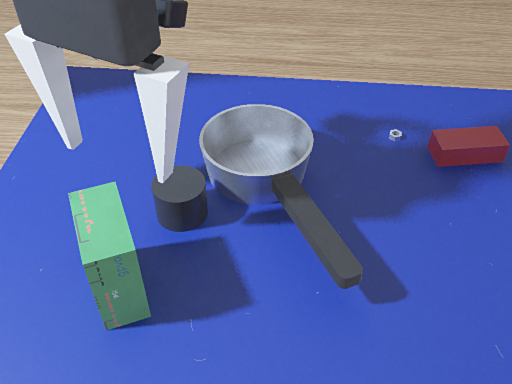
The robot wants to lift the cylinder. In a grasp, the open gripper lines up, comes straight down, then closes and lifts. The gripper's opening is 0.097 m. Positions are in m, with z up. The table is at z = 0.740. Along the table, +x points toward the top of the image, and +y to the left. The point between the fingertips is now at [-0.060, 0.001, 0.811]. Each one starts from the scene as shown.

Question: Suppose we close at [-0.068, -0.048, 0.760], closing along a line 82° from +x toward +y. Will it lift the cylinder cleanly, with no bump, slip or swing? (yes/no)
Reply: yes

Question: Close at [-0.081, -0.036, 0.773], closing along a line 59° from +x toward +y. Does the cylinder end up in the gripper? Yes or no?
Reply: No

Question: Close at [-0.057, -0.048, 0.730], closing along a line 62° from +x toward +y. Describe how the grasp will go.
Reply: A finger hits the table on the way in.

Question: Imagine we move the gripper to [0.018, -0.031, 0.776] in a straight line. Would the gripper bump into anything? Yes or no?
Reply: Yes

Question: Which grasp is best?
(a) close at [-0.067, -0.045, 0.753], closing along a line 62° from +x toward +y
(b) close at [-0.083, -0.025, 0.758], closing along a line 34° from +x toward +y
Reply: (a)
